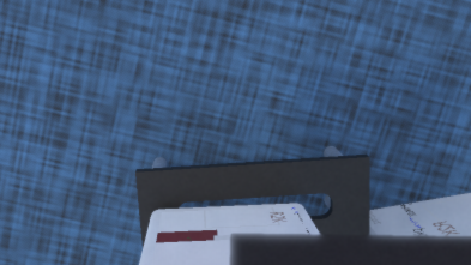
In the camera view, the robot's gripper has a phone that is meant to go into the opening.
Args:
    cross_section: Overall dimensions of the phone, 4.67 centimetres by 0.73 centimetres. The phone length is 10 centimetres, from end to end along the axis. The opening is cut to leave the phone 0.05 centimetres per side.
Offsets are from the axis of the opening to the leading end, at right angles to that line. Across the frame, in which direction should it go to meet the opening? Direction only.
right
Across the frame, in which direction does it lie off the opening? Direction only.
left
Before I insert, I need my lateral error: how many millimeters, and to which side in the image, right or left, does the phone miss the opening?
8.5 mm, left
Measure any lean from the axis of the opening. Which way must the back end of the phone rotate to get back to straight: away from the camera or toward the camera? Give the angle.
Away from the camera, 2°
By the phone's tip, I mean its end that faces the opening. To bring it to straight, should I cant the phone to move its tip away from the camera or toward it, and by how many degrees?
Tip toward the camera, 2°
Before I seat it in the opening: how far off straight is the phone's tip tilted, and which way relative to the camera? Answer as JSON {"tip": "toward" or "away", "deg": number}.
{"tip": "away", "deg": 2}
